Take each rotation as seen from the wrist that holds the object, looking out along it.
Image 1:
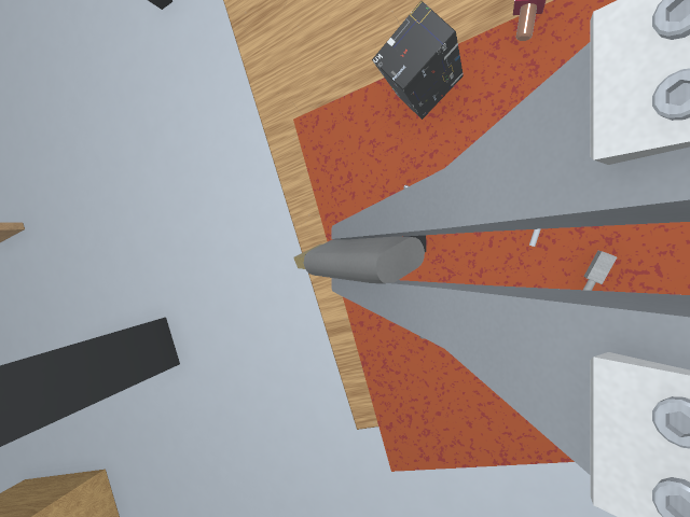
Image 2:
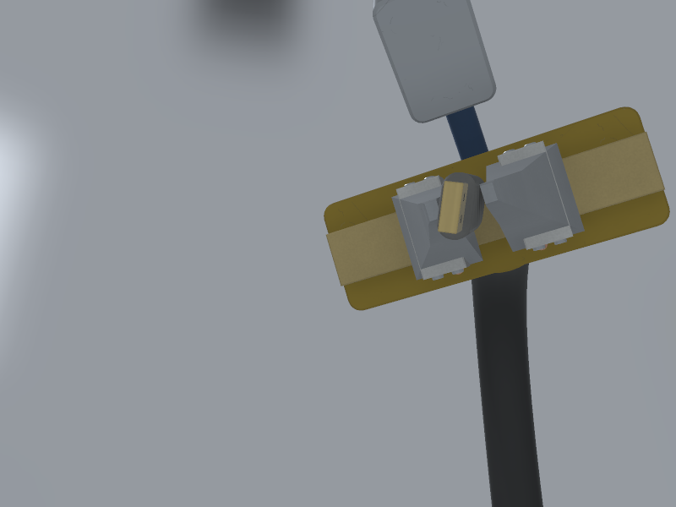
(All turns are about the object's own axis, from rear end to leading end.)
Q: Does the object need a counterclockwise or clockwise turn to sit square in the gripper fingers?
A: clockwise
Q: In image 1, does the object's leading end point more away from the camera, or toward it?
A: away
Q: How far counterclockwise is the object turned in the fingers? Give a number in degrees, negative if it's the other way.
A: 25
